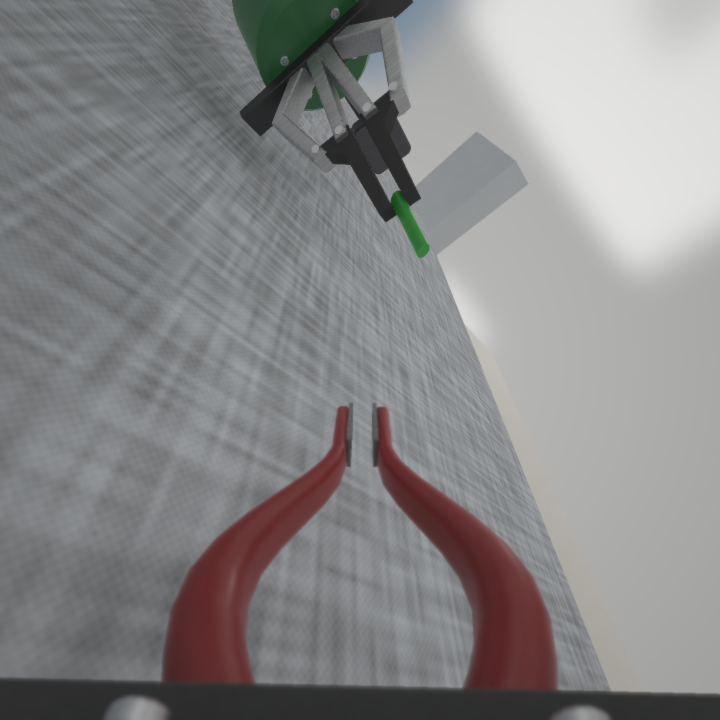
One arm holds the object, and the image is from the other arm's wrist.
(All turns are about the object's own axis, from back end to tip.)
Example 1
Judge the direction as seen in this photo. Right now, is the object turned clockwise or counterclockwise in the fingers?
Clockwise

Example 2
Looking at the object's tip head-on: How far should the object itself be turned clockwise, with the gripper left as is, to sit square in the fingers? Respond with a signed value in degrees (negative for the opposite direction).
-30
